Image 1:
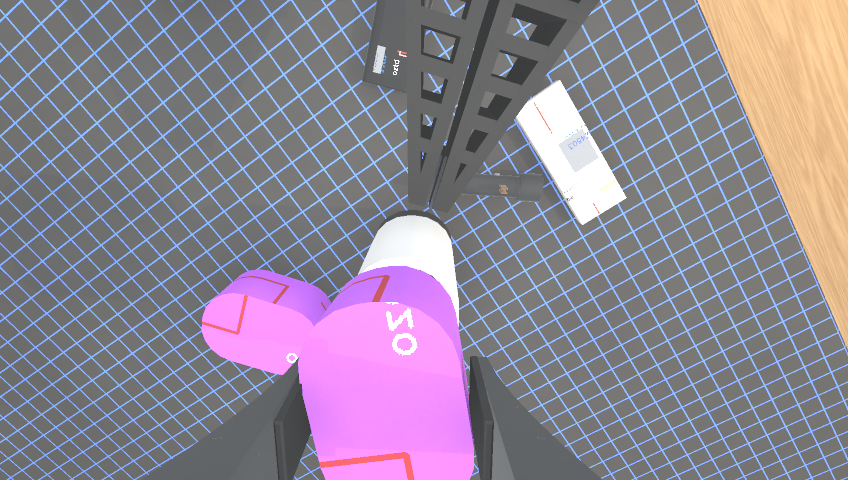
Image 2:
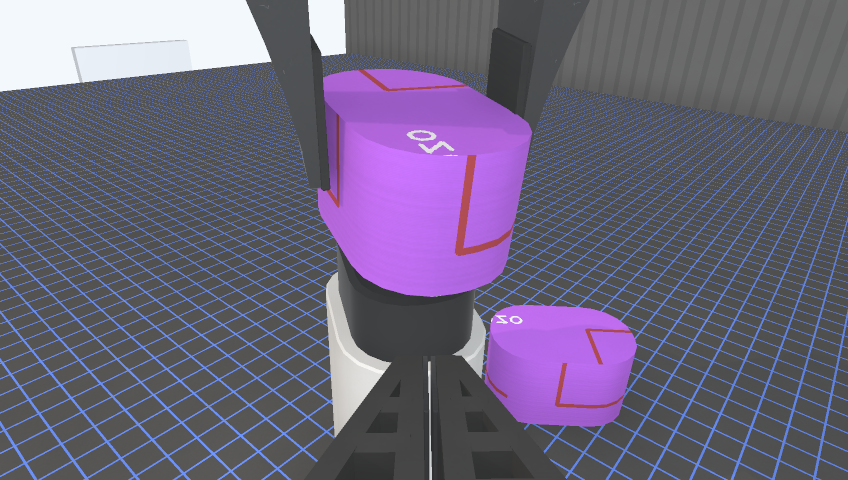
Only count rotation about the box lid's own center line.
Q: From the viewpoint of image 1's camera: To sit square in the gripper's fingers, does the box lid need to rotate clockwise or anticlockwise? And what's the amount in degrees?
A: clockwise, 10 deg

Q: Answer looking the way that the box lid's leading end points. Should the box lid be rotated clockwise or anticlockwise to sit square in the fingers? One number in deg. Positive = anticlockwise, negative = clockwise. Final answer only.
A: -10

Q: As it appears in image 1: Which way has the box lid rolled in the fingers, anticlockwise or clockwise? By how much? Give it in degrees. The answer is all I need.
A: anticlockwise, 10 deg

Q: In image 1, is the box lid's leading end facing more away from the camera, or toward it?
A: away

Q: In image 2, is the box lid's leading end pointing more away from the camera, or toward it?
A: away

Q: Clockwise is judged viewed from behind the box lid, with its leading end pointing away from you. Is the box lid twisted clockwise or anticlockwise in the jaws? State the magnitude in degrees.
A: anticlockwise, 10 deg
